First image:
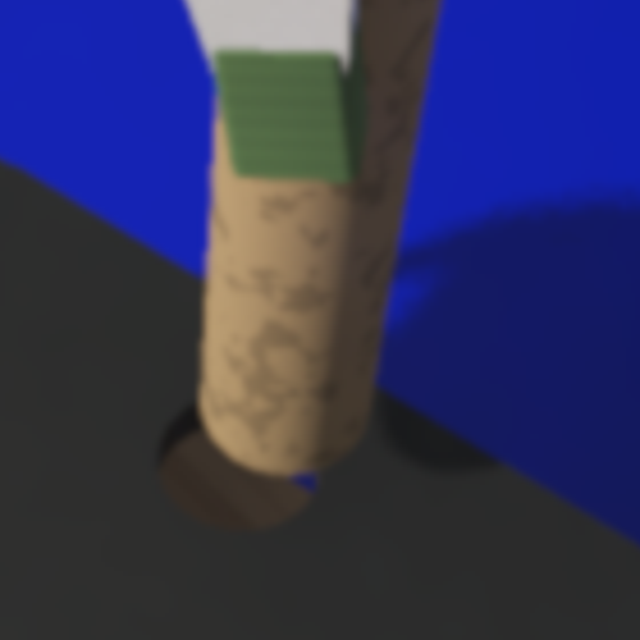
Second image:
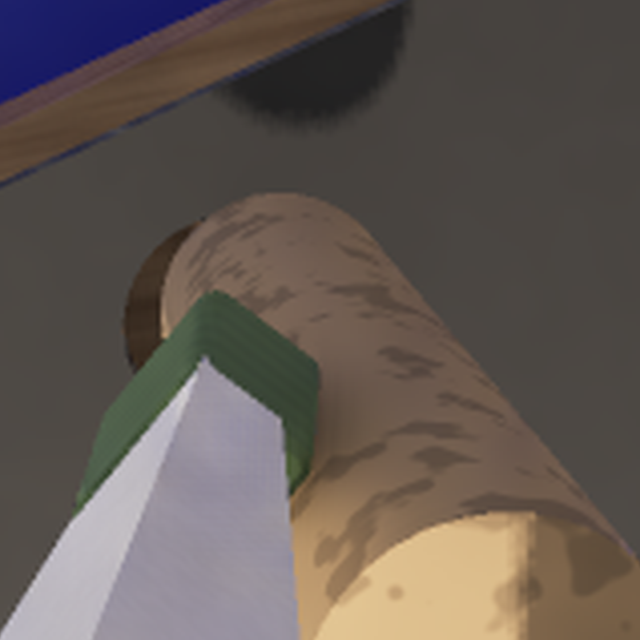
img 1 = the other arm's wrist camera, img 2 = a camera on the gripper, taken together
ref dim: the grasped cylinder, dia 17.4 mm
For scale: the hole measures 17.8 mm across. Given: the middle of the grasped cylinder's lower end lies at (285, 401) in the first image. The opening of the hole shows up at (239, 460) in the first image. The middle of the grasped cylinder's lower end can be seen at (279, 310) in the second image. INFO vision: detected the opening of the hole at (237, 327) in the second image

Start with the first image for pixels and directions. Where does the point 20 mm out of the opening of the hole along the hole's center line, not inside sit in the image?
(249, 352)
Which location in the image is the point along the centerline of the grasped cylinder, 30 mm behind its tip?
(304, 232)
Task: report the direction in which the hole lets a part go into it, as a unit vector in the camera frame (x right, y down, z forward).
[-0.04, 0.52, 0.85]
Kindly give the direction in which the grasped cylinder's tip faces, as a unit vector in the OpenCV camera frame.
[-0.03, 0.47, 0.88]
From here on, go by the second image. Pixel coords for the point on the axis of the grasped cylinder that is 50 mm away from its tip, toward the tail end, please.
(377, 486)
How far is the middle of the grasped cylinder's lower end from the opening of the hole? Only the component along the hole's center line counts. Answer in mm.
12.3 mm
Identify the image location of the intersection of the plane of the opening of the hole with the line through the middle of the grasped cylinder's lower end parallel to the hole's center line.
(269, 285)
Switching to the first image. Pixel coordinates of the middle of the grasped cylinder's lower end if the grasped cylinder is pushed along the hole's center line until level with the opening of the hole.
(277, 466)
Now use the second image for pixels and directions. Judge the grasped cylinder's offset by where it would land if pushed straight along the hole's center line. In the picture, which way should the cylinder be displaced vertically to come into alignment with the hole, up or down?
Down
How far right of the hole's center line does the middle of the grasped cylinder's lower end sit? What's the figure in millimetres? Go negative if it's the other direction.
2.5
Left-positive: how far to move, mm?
2.5 mm
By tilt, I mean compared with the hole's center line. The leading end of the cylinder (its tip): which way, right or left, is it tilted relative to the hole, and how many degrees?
Left, 2.7°
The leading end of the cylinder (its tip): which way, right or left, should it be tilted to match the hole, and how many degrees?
Right, 2.7°
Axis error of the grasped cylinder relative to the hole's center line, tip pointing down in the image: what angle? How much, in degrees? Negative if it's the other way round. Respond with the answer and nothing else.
-2.3
